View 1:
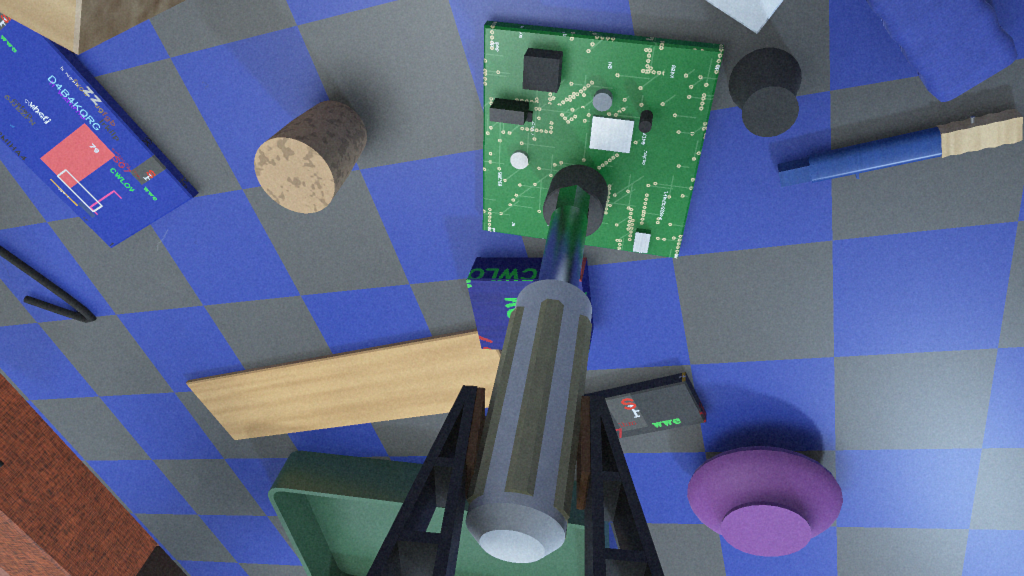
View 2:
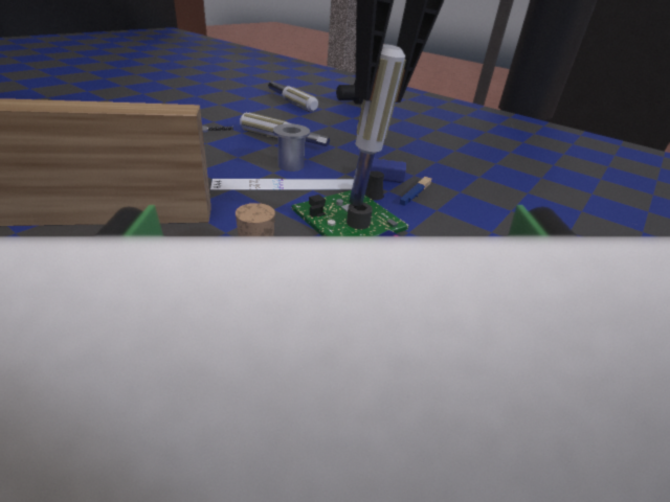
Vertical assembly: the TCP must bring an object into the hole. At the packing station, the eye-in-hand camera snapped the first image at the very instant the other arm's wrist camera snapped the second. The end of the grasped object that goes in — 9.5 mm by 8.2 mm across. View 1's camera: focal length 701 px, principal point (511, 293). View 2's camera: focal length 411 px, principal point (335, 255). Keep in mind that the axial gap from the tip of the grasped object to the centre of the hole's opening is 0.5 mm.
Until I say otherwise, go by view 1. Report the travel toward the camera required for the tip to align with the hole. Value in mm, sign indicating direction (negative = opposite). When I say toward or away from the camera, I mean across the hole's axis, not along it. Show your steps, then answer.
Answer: View 1: tip at (573, 197), hole at (572, 213)
View 2: tip at (355, 203), hole at (360, 207)
Let g be the gap along the axis, d the offset away from view 1's camera, and s the offset to the right in view 1
s ≈ -1.0 mm
In view 1 it looks -4.0 mm out along the axis: 0.53 g + 0.85 d = -4.0
In view 2 it looks 2.2 mm out along the axis: 0.88 g - 0.4 d + 0.26 s = 2.2
Solving: g = 0.5 mm, d = -5.0 mm
Answer: -5.0
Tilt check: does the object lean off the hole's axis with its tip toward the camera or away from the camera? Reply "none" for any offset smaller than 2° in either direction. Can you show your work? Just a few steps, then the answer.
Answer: Tip at (573, 197)
50 mm back along its center line: (549, 333)
If it were straight, that would be at (539, 317)
The difference has a component of 13.4 px away from the camera
At about 3.51 px/mm, that's 13.4 / 3.51 = 3.8 mm
Its tail end leans asin(3.8 / 50) = 4° that way, so its tip points toward the camera
Answer: Toward
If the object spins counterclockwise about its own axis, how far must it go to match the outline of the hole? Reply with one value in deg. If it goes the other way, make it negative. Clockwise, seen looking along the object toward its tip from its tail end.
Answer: 9
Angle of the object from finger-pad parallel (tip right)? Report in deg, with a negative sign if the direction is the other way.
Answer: 5
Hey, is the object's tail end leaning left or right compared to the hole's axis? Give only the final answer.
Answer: Right
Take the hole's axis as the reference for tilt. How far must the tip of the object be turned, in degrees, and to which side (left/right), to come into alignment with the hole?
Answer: 3 degrees, right
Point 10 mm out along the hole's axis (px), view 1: (567, 233)
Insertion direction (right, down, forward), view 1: [0.21, -0.61, 0.77]
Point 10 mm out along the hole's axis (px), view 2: (362, 194)
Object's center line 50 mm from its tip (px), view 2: (371, 133)
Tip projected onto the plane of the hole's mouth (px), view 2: (355, 204)
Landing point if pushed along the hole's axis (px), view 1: (573, 197)
